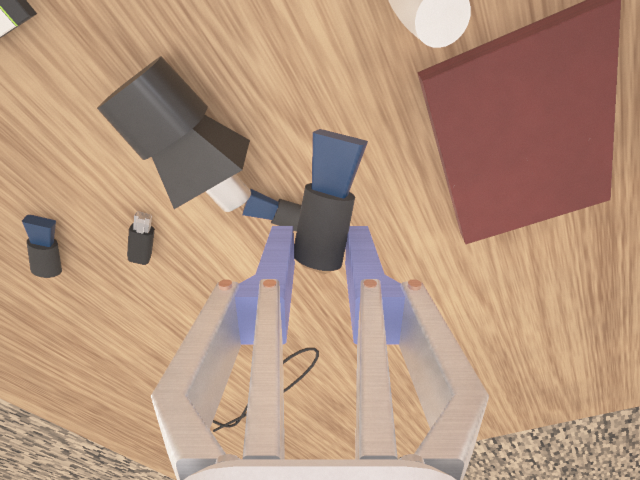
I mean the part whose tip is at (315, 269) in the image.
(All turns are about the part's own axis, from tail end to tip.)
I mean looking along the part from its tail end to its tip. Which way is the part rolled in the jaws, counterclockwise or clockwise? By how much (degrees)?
Clockwise, 21°
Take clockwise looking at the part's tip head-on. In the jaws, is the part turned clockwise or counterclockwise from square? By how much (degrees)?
Counterclockwise, 21°
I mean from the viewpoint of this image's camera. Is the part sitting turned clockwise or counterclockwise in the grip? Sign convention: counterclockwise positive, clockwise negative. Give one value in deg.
-21
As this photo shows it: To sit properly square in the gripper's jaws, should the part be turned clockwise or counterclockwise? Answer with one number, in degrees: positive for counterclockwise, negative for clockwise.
21
